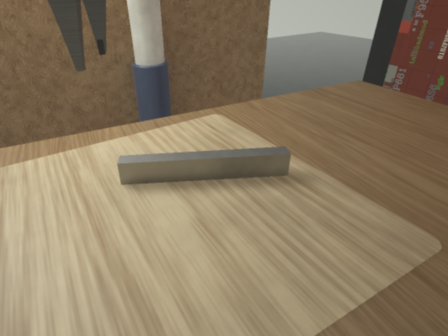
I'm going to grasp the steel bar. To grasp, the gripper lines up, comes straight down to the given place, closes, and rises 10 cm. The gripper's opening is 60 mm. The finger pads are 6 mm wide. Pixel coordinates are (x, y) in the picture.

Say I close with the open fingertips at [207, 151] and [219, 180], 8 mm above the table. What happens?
It's held firmly, and lifts cleanly.
